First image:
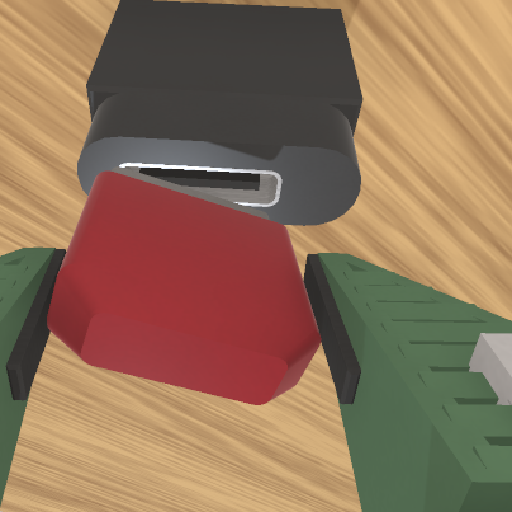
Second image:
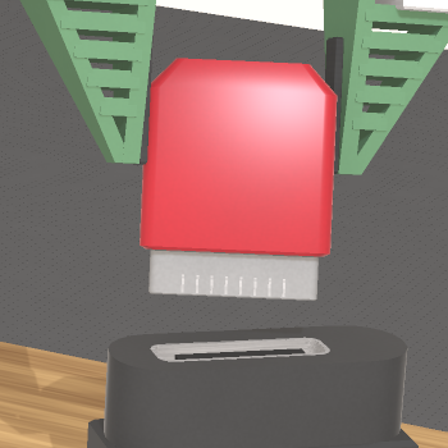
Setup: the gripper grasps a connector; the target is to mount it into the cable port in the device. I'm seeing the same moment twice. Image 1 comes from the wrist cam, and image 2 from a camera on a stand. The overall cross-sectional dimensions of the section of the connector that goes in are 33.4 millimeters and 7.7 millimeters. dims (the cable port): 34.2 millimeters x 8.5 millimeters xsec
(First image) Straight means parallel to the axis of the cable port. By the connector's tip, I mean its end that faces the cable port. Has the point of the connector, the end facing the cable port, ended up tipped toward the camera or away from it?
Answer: Away from it
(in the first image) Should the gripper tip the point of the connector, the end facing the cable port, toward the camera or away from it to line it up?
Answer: Toward the camera
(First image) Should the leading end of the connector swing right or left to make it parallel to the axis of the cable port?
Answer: Right
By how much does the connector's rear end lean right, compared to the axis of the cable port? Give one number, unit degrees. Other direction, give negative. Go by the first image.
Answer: 3
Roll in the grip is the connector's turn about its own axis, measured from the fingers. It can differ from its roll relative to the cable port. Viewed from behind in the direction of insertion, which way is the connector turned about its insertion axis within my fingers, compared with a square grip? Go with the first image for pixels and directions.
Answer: Clockwise
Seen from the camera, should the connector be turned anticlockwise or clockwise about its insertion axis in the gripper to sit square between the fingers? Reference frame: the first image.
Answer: Anticlockwise
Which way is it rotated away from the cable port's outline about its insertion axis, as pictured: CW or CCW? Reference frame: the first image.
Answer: CW
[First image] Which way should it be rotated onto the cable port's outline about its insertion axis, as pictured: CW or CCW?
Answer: CCW
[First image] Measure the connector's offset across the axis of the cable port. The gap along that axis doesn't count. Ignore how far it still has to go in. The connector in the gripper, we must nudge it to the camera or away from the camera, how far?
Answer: Away from the camera, 3 mm.
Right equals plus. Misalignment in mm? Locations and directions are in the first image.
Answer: -2 mm
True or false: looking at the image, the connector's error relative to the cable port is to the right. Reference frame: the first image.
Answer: False
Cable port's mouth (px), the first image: [198, 185]
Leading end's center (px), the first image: [188, 205]
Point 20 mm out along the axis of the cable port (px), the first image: [191, 251]
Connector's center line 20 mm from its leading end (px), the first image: [187, 256]
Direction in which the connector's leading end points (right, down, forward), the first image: [-0.01, -0.52, 0.85]
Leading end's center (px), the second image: [232, 296]
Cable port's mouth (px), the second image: [240, 349]
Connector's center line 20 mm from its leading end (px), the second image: [236, 196]
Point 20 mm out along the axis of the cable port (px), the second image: [247, 253]
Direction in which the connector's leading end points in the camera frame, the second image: [-0.04, 1.00, 0.00]
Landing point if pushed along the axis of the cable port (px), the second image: [229, 344]
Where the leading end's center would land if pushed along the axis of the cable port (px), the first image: [192, 174]
